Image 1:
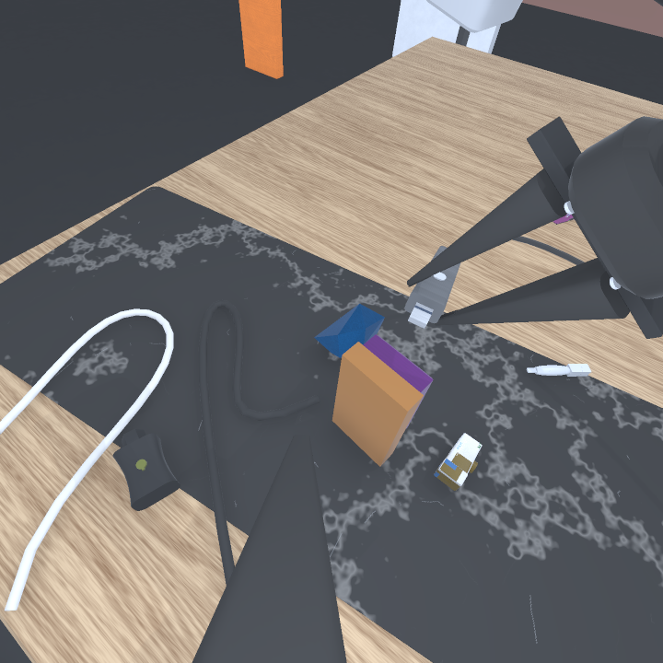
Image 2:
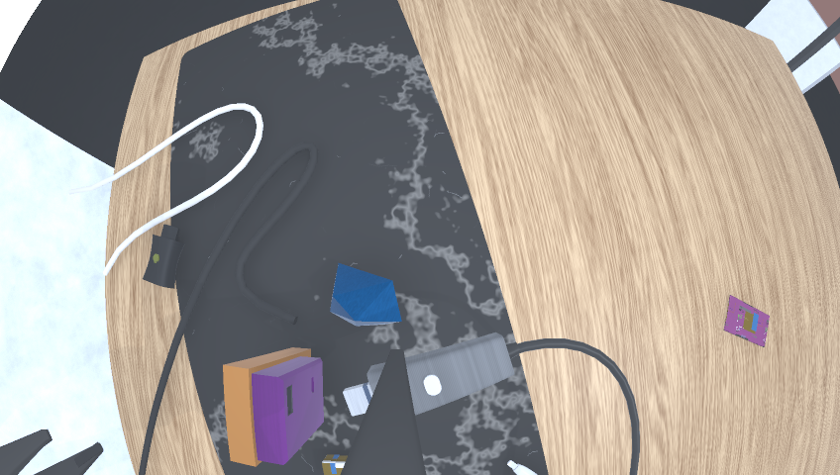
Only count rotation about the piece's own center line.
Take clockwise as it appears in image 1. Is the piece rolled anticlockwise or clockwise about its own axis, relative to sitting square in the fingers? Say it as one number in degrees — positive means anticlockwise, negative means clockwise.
30

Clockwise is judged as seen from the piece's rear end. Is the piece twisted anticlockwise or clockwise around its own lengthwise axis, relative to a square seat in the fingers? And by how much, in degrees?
Clockwise, 30°
